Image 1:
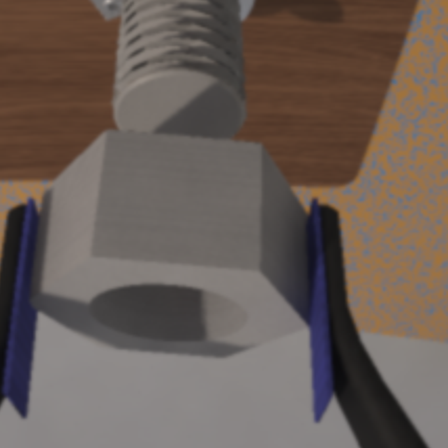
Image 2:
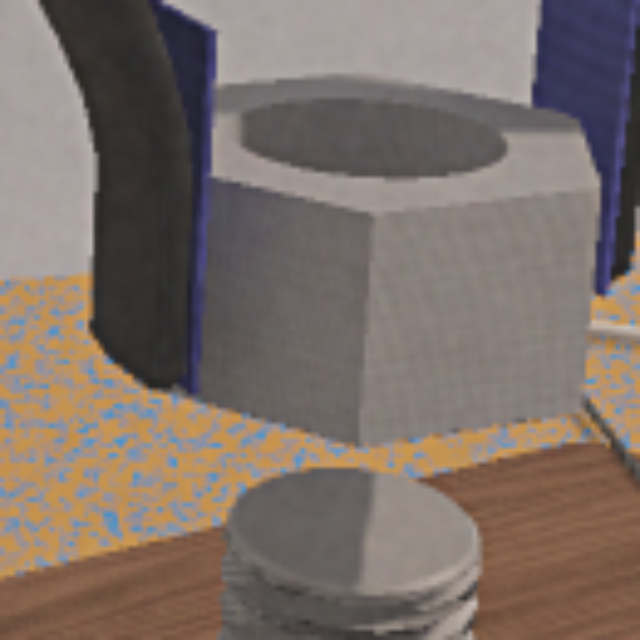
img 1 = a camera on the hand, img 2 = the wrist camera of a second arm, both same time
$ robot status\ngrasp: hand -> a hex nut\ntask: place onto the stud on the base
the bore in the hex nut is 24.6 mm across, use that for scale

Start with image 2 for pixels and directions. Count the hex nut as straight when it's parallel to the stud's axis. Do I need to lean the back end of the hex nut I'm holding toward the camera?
Yes.

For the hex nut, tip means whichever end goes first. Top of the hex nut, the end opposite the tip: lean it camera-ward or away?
Camera-ward

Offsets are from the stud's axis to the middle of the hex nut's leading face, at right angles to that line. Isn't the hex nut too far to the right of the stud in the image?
No

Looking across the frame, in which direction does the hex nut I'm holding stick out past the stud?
To the left.

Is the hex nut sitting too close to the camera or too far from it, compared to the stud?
Too far
